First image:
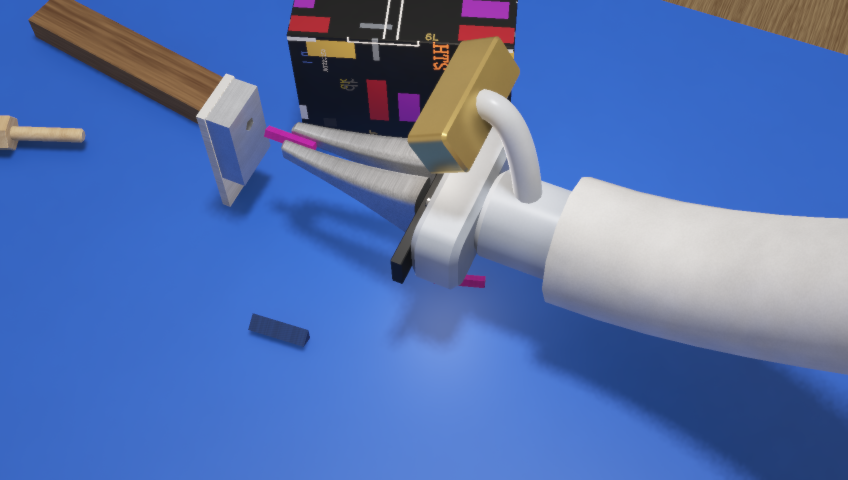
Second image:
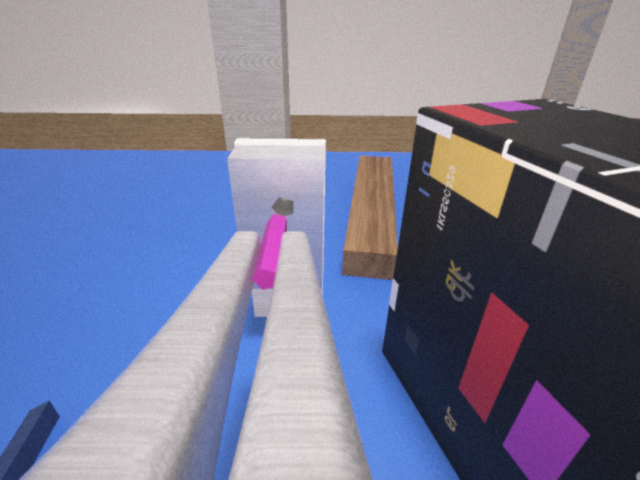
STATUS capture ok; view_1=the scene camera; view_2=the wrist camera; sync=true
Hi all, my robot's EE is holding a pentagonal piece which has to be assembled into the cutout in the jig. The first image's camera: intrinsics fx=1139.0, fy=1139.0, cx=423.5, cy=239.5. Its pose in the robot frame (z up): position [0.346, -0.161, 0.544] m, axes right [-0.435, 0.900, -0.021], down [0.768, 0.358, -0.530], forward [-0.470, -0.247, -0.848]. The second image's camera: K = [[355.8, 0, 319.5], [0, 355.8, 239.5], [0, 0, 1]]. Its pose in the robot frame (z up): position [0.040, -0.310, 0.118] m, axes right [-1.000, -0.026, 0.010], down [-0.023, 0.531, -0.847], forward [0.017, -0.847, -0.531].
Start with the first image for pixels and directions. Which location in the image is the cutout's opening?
[249, 124]
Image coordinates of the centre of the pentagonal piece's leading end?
[267, 131]
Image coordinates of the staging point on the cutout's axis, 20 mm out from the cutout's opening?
[282, 136]
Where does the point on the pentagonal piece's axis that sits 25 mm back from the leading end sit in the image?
[308, 146]
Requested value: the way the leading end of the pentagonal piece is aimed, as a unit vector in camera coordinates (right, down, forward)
[-0.91, -0.34, 0.23]
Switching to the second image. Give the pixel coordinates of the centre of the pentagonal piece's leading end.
[277, 222]
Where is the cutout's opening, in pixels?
[283, 207]
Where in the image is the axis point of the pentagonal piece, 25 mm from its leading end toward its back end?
[267, 272]
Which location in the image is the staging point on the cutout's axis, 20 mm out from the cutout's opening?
[277, 238]
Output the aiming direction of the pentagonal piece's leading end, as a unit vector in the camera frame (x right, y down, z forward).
[0.00, -0.53, 0.85]
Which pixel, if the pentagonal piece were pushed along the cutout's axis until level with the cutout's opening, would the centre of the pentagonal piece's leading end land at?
[281, 206]
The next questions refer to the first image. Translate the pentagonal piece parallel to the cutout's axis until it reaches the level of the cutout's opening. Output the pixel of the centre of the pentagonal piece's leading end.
[248, 125]
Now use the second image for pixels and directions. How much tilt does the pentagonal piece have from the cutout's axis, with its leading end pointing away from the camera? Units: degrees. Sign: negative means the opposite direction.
0
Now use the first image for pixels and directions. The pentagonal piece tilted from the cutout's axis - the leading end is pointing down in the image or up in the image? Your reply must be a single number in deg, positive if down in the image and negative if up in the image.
0
